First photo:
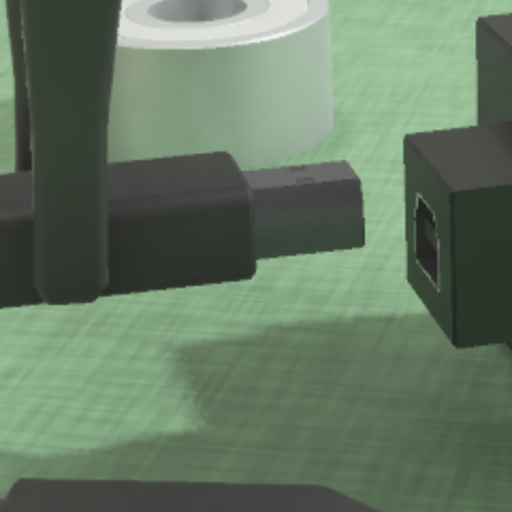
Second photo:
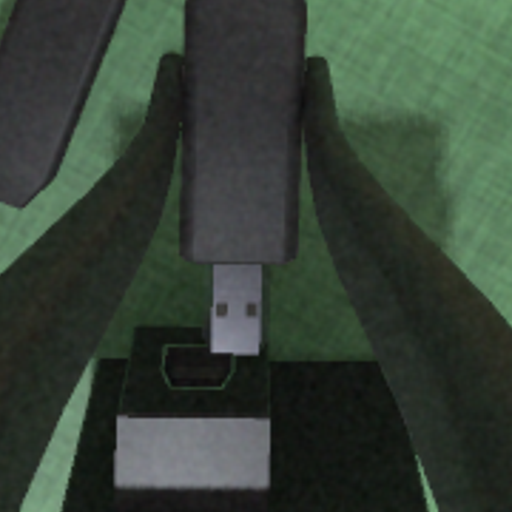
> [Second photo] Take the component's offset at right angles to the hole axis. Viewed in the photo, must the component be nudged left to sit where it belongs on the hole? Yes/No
Yes

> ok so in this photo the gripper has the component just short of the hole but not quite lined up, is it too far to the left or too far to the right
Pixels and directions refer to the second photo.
too far to the right

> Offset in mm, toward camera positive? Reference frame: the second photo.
3.5 mm

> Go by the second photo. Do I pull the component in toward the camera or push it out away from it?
Push it out away from the camera, 3.5 mm.
